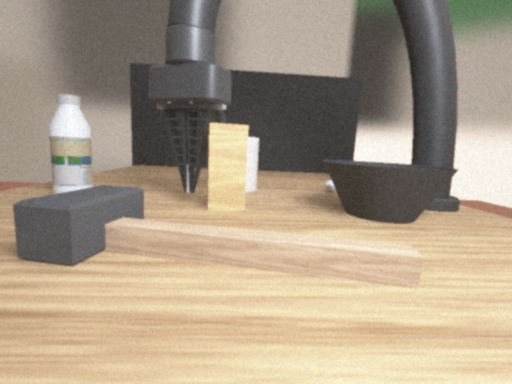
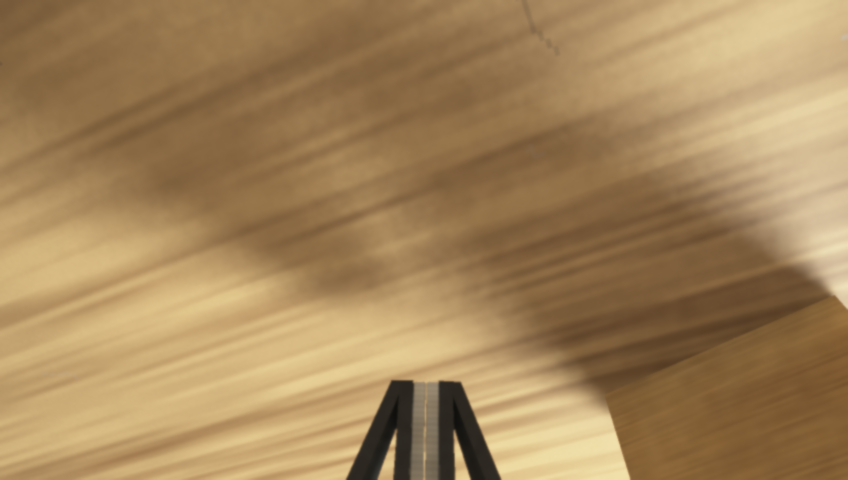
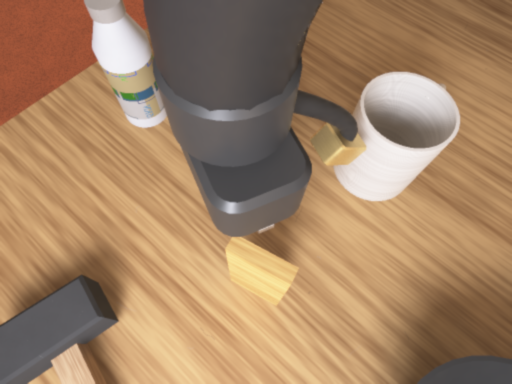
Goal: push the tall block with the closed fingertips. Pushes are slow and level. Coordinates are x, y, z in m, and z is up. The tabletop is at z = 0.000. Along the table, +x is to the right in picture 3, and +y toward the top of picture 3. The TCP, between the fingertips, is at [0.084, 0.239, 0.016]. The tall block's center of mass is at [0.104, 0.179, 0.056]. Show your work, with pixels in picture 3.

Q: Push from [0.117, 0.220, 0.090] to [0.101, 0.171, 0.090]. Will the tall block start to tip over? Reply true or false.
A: Center of mass: [258, 275]
Path: [276, 213] to [256, 277]
The push is 0.090 m up, and the edge of the base is 0.007 m past the center of mass.
Tipping takes table friction over about 0.1, and most tables have more.
Answer: true
